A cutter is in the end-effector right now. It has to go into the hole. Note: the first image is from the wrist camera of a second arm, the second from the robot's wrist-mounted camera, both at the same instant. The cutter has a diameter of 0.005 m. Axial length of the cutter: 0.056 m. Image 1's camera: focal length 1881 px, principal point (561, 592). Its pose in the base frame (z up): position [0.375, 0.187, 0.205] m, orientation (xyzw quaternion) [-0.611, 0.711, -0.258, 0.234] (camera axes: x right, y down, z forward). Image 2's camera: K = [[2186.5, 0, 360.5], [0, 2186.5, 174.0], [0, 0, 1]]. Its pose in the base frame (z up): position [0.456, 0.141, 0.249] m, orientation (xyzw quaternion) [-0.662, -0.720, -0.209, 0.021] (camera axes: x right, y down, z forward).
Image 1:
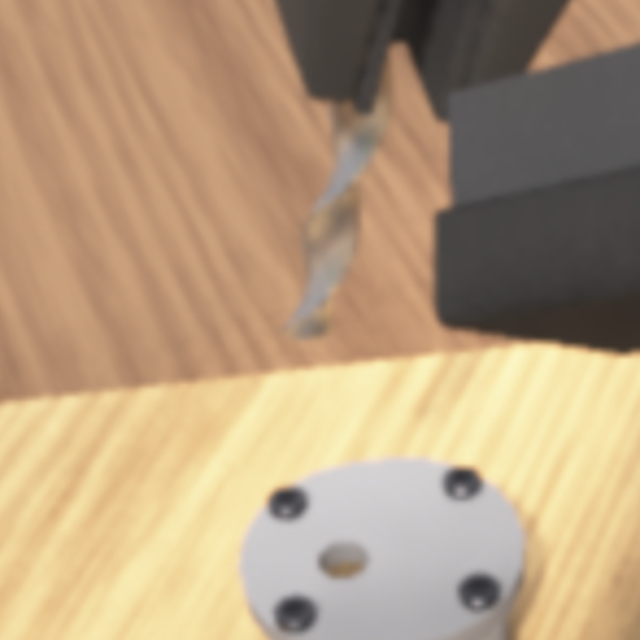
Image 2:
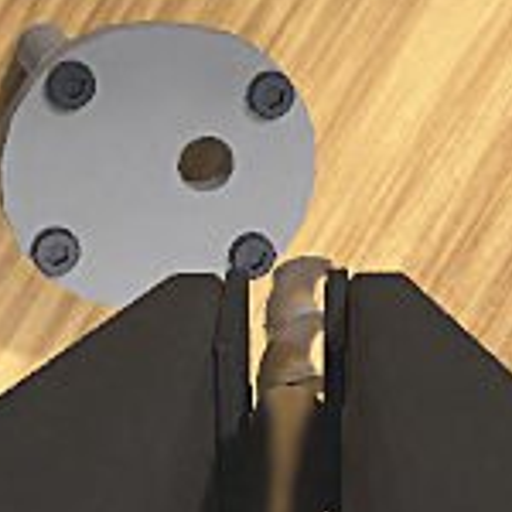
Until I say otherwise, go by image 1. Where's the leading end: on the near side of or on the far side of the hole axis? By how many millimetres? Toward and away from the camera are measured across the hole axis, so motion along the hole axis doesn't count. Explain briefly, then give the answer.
Image 1: leading end at (306, 330), hole at (343, 560)
Image 2: leading end at (301, 270), hole at (206, 164)
Let g be the gap along the axis, d the offset away from image 1's camera, and s the offset to the right in image 1
s ≈ 0.0 mm
In image 1 it looks 20.9 mm out along the axis: 0.67 g + 0.74 d = 20.9
In image 2 it looks 0.0 mm across the axis (right is positive): -0.69 d - 0.72 s = 0.0
Solving: g = 31.2 mm, d = 0.0 mm
Final answer: 0.0 mm
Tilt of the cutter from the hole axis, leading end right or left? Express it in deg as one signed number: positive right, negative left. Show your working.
Leading end at (306, 330)
20 mm back along its center line: (352, 144)
If it were straight, that would be at (277, 145)
The difference has a component of 74.7 px right
At about 12.18 px/mm, that's 74.7 / 12.18 = 6.1 mm
Its rear end leans asin(6.1 / 20) = 18° that way, so its leading end points left
Final answer: -18
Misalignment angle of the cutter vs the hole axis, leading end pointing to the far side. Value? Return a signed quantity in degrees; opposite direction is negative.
-1
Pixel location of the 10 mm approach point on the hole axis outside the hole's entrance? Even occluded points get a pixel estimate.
(332, 492)
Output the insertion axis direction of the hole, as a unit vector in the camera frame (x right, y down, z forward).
[0.02, 0.65, 0.76]
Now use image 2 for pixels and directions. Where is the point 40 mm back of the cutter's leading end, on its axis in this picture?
(285, 477)
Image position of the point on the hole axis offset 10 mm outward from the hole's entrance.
(233, 195)
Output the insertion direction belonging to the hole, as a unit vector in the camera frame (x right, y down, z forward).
[-0.31, -0.27, 0.91]
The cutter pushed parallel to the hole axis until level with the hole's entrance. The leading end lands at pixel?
(206, 164)
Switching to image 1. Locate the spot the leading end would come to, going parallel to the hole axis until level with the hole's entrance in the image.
(343, 560)
